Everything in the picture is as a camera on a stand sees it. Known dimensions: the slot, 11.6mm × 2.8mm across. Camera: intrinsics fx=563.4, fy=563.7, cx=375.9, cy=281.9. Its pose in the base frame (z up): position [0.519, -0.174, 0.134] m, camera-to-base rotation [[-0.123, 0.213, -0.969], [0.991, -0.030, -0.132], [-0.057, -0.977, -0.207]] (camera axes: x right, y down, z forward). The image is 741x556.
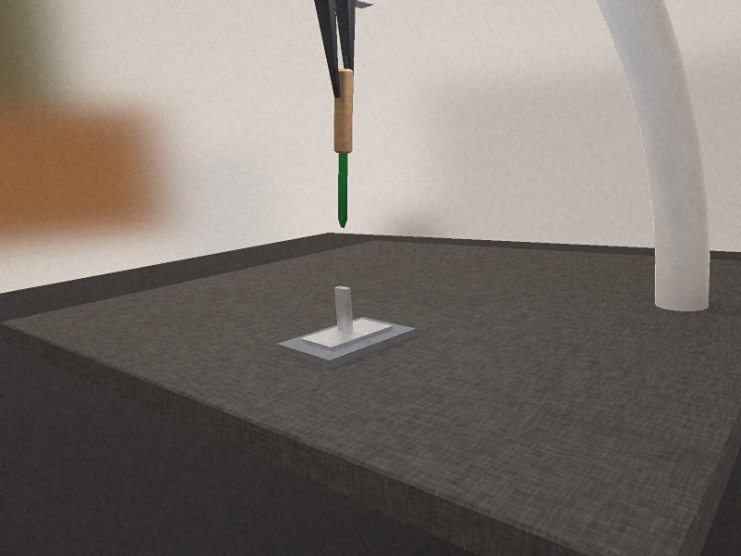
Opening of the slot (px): (342,287)
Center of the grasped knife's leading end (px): (342,227)
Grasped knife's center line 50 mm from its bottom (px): (342,176)
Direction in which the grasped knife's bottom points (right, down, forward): [-0.02, 0.96, 0.29]
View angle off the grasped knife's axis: 78.5°
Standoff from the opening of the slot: 61 mm
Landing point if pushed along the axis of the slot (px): (346,287)
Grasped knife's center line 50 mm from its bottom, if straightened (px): (338,176)
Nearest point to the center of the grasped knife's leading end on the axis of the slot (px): (338,227)

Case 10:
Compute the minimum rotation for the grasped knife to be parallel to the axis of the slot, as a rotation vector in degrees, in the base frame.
[5, -4, 0]

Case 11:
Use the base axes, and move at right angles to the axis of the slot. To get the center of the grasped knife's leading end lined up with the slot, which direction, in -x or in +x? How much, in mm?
Unclear from this view: probably between 12 mm -x and 3 mm +x. A closer look or another angle would help.

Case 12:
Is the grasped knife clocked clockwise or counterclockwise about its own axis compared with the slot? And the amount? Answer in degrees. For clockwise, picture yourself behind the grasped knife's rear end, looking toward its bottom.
Hard to tell from this view: probably between 3.0° clockwise and 41.0° counterclockwise. I'd look again from closer, or from another side.

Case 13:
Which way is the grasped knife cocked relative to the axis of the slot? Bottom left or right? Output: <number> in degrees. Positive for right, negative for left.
-4.3

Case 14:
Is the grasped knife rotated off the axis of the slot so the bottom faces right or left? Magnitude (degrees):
Left, 4.3°

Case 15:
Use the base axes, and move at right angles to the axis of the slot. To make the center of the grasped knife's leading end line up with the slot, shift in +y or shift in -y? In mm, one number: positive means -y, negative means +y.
5

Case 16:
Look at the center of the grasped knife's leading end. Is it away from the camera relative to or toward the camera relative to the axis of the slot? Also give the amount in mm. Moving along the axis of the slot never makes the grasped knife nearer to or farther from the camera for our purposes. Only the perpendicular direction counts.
Unclear from this view: probably between 10 mm toward and 10 mm away. I'd look again from closer, or from another side.

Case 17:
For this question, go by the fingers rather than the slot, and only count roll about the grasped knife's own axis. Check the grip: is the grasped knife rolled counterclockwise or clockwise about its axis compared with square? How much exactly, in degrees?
Unclear from this view: probably between 28.0° clockwise and 16.0° counterclockwise. A closer look or another angle would help.

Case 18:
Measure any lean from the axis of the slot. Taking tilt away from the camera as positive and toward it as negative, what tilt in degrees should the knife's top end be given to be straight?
+5.3°
